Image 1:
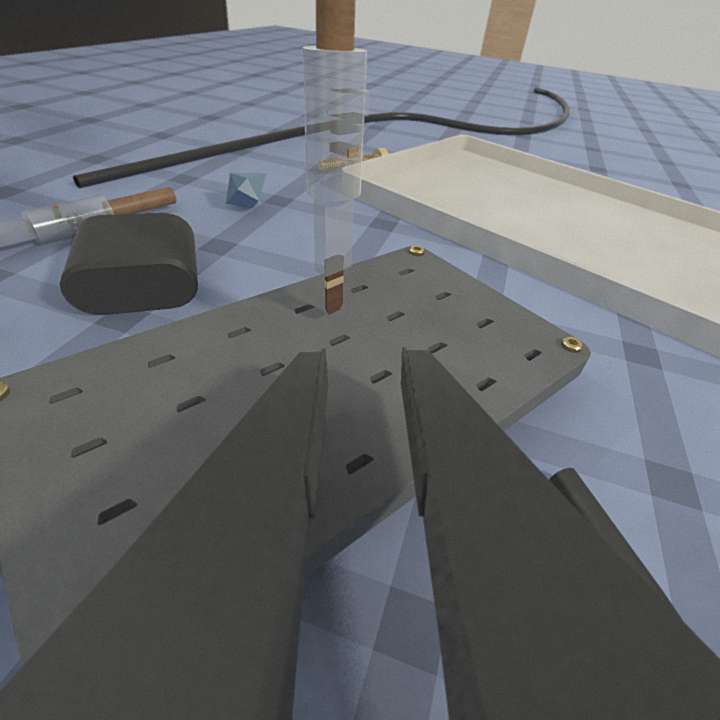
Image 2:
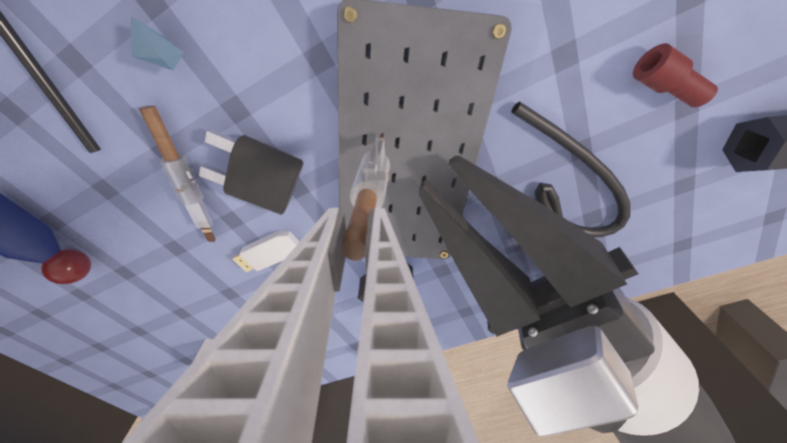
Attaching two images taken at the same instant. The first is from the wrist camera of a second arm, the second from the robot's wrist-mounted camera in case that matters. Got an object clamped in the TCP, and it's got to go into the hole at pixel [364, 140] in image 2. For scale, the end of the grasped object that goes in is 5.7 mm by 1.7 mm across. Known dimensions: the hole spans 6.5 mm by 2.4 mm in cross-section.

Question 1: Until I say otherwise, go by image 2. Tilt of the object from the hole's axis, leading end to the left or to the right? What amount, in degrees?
Right, 3 degrees

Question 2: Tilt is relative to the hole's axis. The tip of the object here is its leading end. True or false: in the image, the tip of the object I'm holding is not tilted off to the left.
True

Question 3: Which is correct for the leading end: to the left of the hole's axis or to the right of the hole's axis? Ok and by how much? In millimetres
Right, 8.8 mm

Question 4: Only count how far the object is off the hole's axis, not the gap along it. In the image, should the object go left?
Yes

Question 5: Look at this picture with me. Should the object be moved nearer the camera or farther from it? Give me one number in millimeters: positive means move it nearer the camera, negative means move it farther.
-4.2 mm

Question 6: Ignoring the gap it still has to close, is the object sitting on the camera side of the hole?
Yes

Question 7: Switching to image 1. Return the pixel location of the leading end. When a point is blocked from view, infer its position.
(333, 311)

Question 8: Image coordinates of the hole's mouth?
(303, 308)

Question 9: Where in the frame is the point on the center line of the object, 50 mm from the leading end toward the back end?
(334, 103)

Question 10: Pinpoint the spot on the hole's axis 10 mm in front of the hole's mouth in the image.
(303, 278)

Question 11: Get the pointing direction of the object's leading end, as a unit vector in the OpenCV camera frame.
[-0.05, 0.78, 0.62]

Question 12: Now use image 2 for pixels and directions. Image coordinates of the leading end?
(382, 137)

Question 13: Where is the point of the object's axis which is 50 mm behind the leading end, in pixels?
(370, 185)

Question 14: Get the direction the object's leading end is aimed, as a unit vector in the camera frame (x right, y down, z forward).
[0.06, -0.57, 0.82]

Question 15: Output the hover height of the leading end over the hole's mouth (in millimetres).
3.2 mm

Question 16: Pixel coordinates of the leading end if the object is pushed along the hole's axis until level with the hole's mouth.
(382, 134)

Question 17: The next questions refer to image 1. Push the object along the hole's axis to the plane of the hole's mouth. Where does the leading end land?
(332, 320)

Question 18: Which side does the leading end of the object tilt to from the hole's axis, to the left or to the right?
Right

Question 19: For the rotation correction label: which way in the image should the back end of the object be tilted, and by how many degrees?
Right, 2°
